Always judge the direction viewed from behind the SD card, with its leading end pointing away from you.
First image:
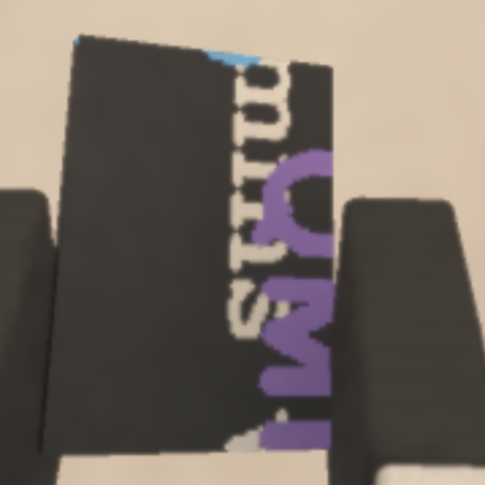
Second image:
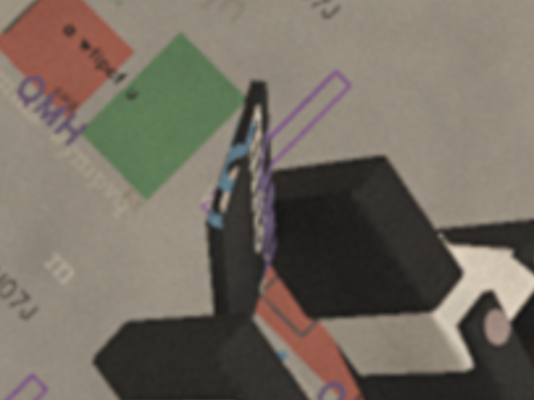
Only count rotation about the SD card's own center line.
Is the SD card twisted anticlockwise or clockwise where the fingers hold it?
clockwise
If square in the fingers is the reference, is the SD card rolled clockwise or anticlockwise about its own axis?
clockwise
